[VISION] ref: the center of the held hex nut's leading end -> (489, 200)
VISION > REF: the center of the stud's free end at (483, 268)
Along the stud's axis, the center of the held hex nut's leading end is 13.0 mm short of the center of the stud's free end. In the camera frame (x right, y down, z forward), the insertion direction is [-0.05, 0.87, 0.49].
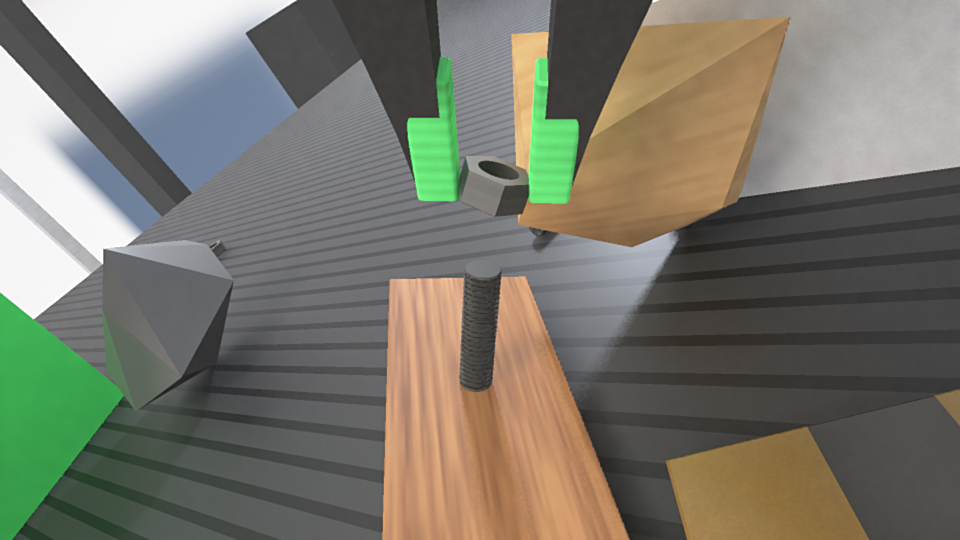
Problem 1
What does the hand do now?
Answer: Tilt the held hex nut's back end 13° left, pivoting on its leading end. Shift the held hex nut 5 mm to the near side. Then slide it straight on.

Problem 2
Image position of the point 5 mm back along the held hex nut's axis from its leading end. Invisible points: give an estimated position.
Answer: (496, 178)

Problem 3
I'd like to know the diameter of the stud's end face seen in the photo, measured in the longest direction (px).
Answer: 37 px

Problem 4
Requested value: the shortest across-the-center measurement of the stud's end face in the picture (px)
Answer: 18 px

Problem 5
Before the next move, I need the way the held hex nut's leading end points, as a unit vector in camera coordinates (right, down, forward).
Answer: [-0.27, 0.82, 0.50]

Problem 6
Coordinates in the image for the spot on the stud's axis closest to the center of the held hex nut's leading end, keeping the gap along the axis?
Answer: (486, 210)

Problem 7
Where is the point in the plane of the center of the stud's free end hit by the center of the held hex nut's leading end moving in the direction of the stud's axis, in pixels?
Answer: (485, 257)

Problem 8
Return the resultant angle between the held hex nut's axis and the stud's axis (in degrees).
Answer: 13°
